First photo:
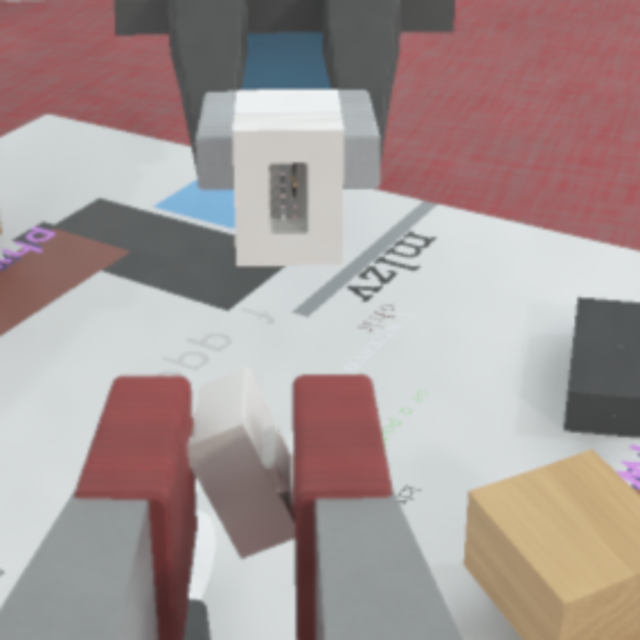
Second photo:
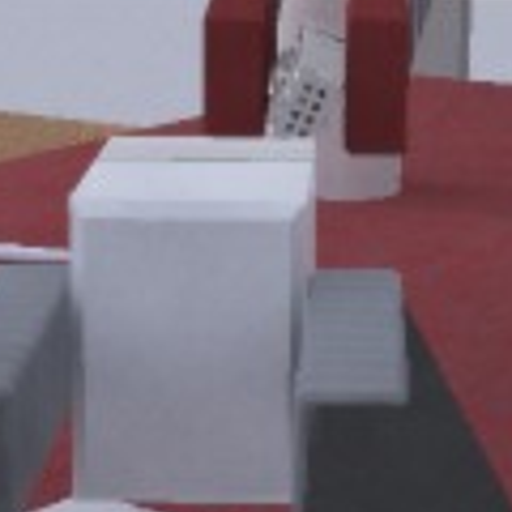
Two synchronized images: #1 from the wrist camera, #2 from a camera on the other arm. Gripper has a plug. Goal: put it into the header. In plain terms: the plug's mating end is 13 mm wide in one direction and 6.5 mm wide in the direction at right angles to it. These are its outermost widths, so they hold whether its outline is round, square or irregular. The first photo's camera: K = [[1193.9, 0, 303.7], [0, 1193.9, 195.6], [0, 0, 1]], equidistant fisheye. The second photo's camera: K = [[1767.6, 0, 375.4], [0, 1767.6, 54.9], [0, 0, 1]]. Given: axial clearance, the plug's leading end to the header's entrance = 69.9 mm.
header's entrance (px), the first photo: (288, 199)
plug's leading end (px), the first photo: (246, 422)
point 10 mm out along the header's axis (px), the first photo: (289, 222)
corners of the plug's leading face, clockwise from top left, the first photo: (197, 386), (248, 365), (294, 457), (244, 476)
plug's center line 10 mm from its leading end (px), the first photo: (244, 459)
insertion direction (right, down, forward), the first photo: [-0.02, -0.37, 0.93]
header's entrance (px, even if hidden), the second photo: (213, 270)
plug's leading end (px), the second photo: (302, 117)
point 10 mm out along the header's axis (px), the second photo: (222, 241)
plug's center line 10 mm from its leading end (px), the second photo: (305, 91)
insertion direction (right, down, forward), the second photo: [0.00, 0.17, -0.99]
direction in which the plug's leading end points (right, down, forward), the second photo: [0.00, 0.31, -0.95]
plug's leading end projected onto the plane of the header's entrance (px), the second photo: (274, 271)
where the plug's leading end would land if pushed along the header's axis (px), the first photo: (255, 199)
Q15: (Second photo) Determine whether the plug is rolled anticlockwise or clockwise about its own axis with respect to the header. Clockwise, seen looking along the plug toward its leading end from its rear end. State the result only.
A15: anticlockwise
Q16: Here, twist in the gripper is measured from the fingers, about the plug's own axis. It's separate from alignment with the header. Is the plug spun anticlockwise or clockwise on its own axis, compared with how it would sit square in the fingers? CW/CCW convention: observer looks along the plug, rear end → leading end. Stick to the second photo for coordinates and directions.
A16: anticlockwise
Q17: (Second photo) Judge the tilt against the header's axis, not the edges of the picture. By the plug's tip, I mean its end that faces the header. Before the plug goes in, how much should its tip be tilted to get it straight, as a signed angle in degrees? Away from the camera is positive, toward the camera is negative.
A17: -8°
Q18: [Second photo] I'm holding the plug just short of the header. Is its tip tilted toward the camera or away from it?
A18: Away from the camera.
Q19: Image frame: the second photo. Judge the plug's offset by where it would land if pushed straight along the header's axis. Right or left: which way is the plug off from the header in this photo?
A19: It's off to the right.
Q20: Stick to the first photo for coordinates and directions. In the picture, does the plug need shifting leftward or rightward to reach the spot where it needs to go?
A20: It needs shifting rightward.
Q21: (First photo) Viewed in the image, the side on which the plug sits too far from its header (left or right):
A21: Left
